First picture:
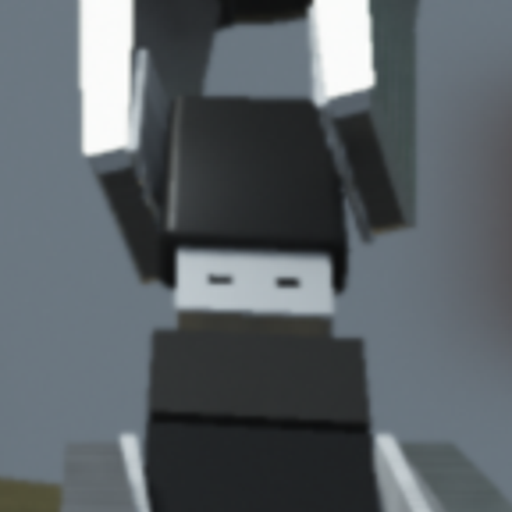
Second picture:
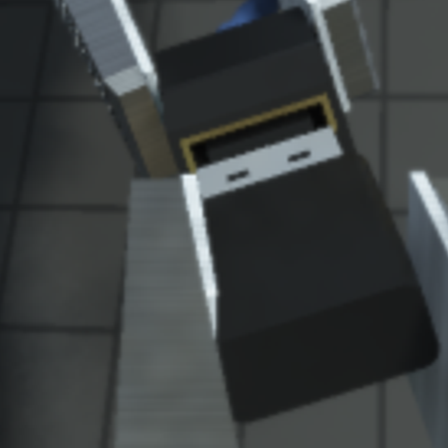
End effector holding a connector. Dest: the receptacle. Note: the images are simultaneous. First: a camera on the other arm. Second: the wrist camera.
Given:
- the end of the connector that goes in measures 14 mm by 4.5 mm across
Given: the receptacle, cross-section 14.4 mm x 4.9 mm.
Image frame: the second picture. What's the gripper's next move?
It's lined up and straight, so push it straight in.
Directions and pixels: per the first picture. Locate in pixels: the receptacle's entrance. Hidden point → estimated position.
(255, 370)
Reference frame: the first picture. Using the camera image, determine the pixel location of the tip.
(253, 331)
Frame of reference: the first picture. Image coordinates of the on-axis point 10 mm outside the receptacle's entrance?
(254, 295)
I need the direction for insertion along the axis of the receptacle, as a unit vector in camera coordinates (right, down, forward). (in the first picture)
[-0.12, 0.51, -0.85]
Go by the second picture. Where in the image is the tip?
(269, 167)
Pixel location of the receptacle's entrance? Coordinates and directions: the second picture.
(261, 144)
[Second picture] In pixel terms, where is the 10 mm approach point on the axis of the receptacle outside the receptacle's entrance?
(274, 188)
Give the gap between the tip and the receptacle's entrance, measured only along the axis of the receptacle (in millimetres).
5.2
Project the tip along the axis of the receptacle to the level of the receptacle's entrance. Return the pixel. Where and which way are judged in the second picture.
(263, 144)
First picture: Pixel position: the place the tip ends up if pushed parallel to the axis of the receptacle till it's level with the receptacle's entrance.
(253, 371)
